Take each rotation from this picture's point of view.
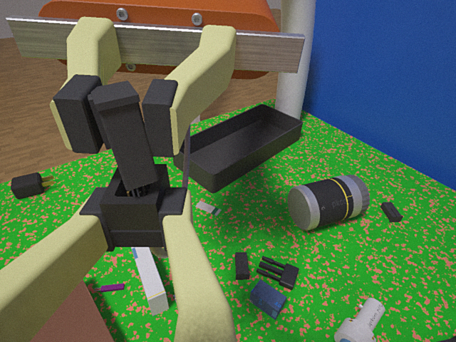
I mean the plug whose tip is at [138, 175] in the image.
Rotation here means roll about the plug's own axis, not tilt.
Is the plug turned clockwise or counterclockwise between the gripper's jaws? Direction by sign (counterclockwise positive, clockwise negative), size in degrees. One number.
26
